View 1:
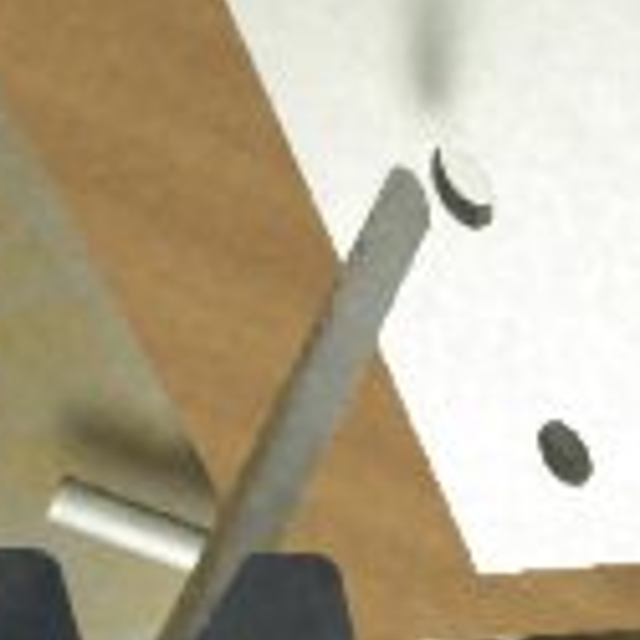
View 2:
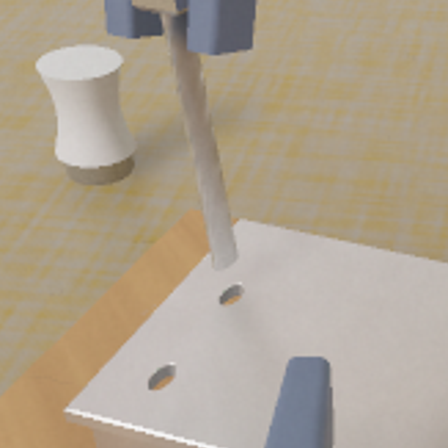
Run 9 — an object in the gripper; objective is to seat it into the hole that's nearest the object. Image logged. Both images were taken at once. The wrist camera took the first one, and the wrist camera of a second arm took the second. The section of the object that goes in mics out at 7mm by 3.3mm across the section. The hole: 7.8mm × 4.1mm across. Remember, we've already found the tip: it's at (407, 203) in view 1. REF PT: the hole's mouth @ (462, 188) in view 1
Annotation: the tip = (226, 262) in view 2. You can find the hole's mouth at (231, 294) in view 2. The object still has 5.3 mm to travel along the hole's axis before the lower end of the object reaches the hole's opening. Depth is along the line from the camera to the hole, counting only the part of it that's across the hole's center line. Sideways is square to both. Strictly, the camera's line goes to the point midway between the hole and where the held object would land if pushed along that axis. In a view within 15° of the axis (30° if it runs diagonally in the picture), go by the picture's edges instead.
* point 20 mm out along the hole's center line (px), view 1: (410, 364)
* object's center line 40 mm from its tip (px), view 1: (219, 594)
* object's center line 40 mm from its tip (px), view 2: (187, 71)
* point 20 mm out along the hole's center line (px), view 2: (222, 209)
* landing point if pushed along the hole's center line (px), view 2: (228, 284)
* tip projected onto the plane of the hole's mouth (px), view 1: (421, 158)
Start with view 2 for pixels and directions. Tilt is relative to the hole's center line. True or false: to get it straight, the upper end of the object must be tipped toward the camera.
True
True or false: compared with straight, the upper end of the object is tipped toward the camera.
False
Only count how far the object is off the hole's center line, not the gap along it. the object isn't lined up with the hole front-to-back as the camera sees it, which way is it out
back, away from the camera
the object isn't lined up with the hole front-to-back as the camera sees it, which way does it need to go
forward, toward the camera
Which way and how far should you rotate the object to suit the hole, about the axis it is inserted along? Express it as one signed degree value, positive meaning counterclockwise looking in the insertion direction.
+10°
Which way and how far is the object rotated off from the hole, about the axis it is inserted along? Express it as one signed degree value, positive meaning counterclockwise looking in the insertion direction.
-10°
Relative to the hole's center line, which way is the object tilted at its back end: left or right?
left
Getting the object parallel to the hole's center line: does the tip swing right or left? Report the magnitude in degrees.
left, 4°
